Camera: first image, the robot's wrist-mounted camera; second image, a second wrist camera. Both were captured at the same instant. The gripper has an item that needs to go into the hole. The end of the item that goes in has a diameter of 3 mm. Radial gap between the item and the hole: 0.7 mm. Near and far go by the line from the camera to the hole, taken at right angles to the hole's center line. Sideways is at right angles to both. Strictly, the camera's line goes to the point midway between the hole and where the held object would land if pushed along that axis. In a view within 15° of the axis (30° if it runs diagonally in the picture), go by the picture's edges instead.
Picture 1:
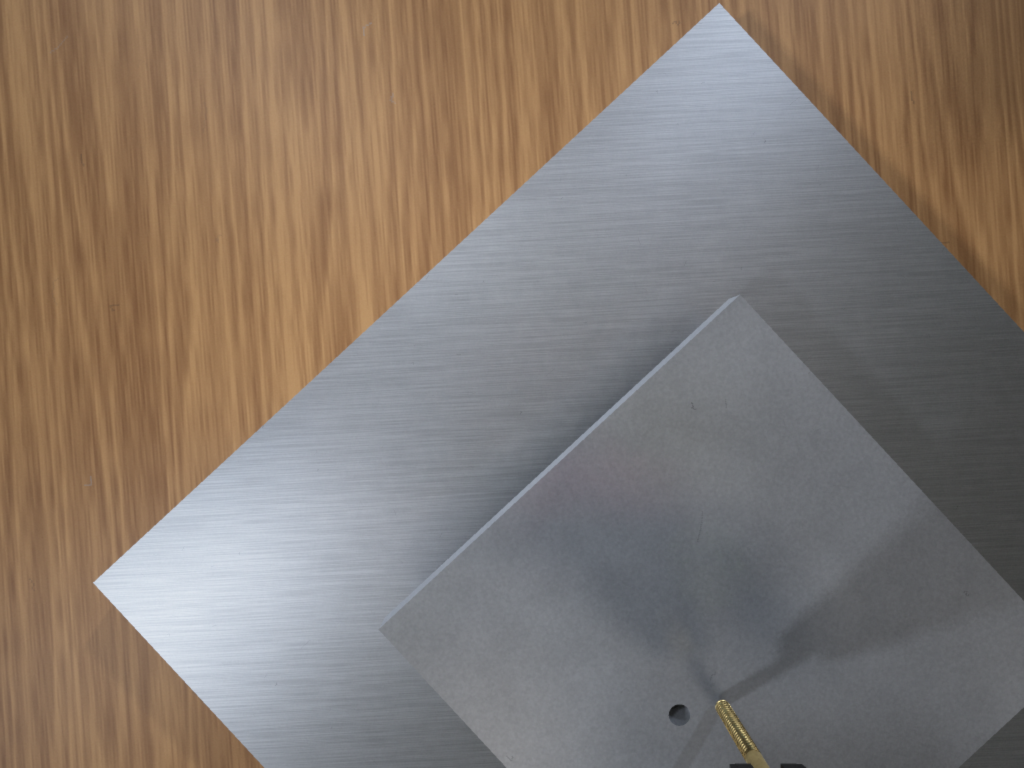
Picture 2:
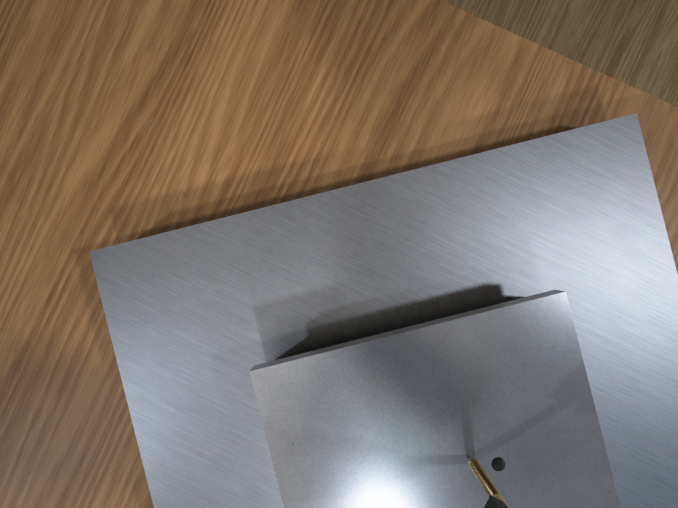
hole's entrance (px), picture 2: [498, 464]
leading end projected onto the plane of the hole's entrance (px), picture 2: [471, 459]
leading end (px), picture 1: [722, 706]
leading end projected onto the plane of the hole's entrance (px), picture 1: [719, 702]
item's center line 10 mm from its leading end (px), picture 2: [493, 493]
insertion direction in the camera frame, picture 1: [0.00, 0.00, 1.00]
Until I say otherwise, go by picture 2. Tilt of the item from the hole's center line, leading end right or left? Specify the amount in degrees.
0 deg
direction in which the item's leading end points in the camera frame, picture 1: [0.05, 0.03, 1.00]
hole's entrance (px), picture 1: [679, 715]
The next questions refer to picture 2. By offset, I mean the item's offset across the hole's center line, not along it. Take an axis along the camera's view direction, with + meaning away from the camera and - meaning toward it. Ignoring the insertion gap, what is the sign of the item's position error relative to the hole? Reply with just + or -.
-
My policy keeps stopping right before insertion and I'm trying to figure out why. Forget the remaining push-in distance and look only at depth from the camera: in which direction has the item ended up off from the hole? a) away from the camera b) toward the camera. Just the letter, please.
b
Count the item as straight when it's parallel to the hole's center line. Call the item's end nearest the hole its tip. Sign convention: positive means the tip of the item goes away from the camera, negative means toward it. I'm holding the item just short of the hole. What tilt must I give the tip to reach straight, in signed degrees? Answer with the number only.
3
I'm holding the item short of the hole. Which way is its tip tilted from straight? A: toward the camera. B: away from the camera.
A
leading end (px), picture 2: [473, 462]
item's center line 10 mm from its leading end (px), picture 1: [749, 750]
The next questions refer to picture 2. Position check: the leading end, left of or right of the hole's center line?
left
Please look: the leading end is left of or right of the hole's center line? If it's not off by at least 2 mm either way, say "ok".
left
